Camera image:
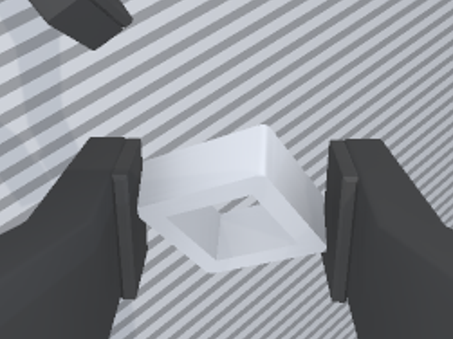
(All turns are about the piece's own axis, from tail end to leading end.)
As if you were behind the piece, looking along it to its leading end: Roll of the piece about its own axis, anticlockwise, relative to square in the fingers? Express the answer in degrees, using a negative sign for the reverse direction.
30
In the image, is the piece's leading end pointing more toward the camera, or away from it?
Away
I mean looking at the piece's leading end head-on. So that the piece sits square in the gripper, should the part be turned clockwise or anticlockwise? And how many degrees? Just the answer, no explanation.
30° anticlockwise
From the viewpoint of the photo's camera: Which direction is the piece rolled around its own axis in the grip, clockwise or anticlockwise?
Anticlockwise
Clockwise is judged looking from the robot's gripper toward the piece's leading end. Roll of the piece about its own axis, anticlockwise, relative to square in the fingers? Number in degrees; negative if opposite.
30
